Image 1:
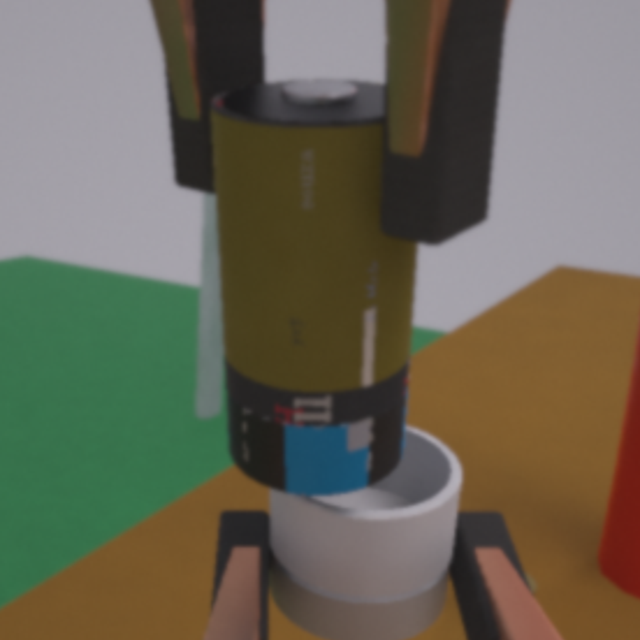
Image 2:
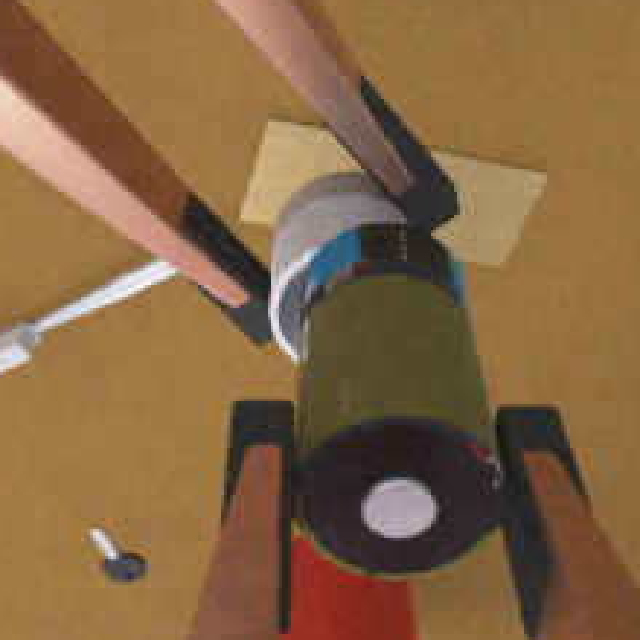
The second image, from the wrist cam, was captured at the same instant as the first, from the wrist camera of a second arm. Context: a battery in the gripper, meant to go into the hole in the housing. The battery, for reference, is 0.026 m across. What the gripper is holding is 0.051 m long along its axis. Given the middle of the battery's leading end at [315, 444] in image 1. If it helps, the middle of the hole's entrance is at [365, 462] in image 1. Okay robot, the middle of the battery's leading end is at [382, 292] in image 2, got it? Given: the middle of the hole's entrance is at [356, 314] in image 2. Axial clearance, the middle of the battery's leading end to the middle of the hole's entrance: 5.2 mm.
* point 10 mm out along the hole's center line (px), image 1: [369, 405]
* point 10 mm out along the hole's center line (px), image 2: [358, 350]
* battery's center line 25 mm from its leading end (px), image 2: [389, 383]
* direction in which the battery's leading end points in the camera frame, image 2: [0.03, -0.49, 0.87]
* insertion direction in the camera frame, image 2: [0.01, -0.55, 0.84]
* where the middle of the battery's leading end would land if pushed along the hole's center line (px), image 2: [380, 274]
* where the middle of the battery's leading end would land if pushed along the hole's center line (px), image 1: [314, 474]
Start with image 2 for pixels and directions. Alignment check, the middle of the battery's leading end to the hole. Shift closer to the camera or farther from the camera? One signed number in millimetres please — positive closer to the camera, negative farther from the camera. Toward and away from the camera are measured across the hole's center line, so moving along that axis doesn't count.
-7.7
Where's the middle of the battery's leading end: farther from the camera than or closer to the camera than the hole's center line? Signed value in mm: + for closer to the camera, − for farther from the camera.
7.7
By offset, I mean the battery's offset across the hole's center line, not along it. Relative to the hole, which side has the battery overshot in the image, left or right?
Right
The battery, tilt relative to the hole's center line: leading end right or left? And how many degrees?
1 degree right
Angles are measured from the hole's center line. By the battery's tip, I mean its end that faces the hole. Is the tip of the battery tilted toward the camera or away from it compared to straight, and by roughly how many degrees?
Away from the camera, 4°
